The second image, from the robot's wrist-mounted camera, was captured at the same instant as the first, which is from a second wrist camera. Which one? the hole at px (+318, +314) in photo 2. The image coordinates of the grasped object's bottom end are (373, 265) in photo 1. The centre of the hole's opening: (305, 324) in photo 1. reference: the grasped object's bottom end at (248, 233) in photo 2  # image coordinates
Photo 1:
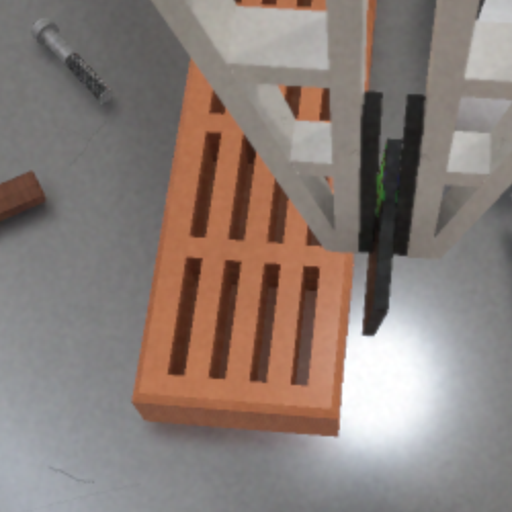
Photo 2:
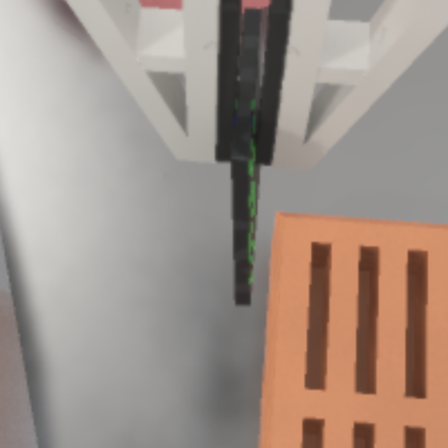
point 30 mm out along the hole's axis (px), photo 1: (298, 261)
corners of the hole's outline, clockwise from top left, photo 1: (303, 265), (320, 266), (308, 386), (290, 384)
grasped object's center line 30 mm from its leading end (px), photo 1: (386, 226)
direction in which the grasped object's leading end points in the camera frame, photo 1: [-0.01, 0.16, 0.99]
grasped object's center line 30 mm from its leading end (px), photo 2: (246, 90)
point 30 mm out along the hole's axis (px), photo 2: (337, 252)
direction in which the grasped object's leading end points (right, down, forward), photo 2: [0.05, 0.59, 0.80]
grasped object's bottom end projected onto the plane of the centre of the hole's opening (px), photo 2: (241, 302)
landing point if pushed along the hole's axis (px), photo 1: (369, 333)
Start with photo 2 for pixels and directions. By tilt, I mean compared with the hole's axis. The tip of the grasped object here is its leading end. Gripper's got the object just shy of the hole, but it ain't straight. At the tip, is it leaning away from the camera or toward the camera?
Toward
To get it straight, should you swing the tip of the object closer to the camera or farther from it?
farther
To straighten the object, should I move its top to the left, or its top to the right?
Top to the right
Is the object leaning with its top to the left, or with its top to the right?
Top to the left
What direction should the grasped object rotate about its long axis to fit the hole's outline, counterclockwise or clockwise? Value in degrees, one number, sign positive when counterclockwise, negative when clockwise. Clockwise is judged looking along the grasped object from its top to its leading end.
0
